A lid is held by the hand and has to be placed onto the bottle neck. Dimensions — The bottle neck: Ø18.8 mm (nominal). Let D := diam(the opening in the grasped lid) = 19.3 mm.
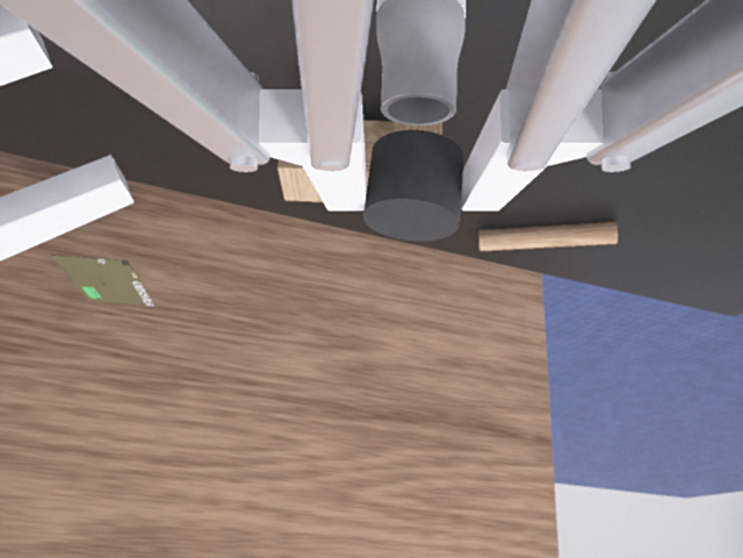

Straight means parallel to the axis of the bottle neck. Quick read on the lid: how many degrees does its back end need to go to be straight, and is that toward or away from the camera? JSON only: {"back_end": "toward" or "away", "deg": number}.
{"back_end": "away", "deg": 10}

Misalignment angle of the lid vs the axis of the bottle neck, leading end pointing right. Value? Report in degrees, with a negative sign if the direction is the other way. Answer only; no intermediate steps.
4
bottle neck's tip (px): [418, 111]
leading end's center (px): [417, 154]
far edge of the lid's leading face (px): [416, 177]
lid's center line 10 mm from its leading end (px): [414, 191]
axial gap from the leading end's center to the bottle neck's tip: 12 mm
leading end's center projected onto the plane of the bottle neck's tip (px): [419, 110]
